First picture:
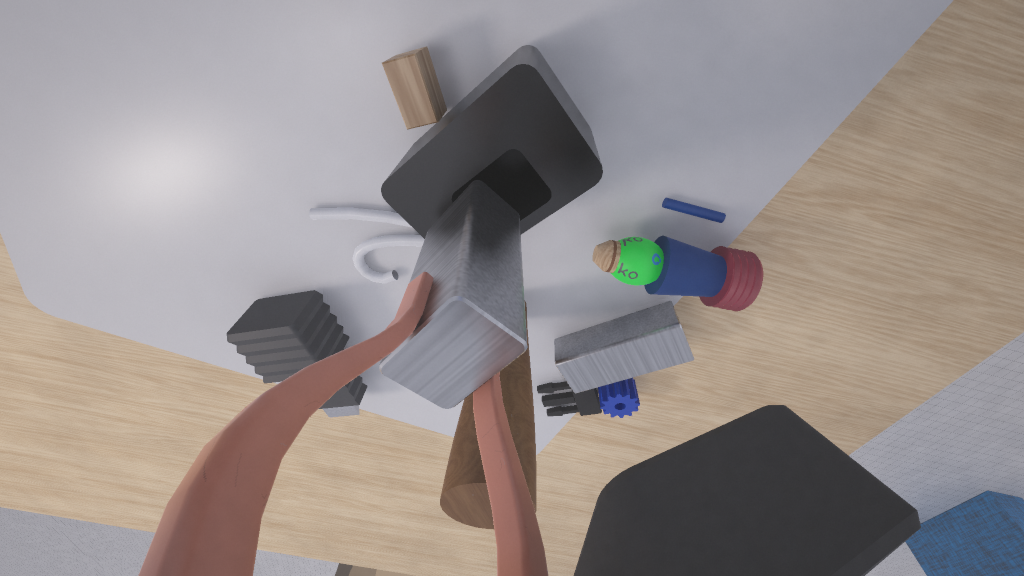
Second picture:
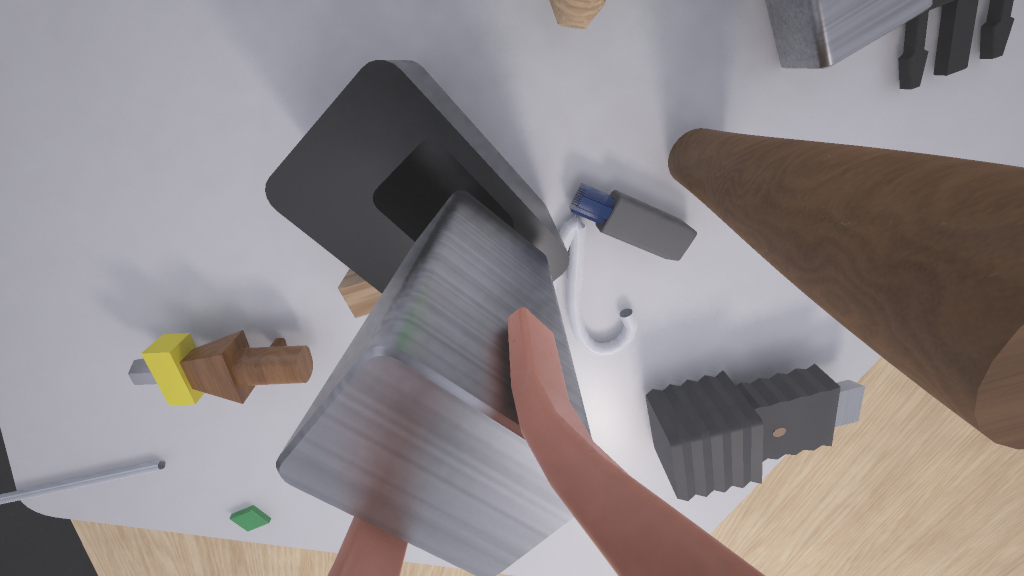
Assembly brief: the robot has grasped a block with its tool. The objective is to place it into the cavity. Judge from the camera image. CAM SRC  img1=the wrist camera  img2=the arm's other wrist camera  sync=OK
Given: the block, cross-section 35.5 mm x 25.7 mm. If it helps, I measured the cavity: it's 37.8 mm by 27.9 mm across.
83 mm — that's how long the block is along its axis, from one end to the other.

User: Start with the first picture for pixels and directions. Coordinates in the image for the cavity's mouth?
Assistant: (501, 197)
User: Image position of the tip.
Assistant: (473, 225)
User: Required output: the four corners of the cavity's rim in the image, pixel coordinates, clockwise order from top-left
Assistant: (447, 197), (515, 144), (555, 196), (489, 242)
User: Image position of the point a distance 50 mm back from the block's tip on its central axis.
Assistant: (462, 290)
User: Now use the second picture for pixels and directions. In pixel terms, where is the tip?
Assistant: (480, 254)
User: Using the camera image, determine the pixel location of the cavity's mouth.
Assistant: (445, 212)
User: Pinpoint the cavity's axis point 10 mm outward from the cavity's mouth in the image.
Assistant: (442, 223)
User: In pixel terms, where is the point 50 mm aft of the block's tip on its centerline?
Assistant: (466, 342)
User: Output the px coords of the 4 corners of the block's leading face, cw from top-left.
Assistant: (460, 188), (548, 259), (498, 312), (412, 249)
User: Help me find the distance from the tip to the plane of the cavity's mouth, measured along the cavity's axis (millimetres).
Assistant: 7.5 mm
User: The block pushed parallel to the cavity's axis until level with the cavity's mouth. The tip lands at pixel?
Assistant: (480, 245)
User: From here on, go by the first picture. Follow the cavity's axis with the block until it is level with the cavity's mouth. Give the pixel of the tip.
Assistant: (475, 217)
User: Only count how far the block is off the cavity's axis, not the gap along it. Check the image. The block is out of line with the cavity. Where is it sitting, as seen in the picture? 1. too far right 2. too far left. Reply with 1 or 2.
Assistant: 2
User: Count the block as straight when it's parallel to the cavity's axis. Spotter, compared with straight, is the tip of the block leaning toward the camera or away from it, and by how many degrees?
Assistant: Away from the camera, 4°
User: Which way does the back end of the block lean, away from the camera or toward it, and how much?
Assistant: Toward the camera, 4 degrees.
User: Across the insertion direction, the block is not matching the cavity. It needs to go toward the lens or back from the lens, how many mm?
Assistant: Toward the lens, 12.5 mm.
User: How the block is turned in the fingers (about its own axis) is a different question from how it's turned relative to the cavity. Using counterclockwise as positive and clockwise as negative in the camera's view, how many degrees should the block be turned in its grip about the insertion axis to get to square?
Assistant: -6°
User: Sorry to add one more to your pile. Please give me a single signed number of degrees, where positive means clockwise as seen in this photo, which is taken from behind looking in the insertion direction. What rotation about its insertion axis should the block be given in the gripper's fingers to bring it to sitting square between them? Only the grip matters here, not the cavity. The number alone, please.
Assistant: 6
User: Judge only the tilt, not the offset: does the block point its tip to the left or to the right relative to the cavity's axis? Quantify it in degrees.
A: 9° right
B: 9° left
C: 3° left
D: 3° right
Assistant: C
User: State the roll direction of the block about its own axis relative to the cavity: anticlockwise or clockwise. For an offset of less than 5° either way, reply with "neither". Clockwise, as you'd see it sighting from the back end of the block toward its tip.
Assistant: Anticlockwise
